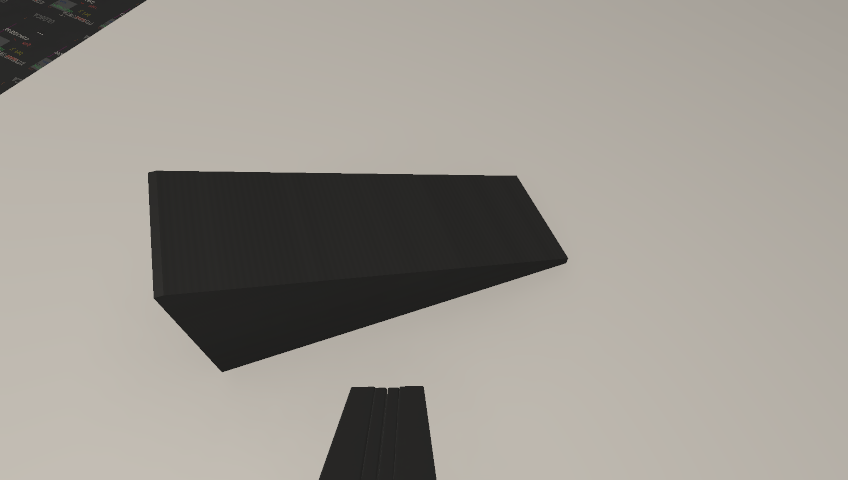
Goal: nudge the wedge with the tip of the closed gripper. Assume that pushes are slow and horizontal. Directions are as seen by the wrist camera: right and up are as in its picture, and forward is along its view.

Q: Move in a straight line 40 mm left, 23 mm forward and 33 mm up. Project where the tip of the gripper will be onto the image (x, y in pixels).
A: (241, 272)

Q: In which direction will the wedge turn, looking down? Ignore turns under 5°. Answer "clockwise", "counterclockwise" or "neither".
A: clockwise

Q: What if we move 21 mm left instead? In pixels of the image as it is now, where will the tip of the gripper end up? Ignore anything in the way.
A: (288, 436)

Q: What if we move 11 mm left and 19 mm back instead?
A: (316, 479)
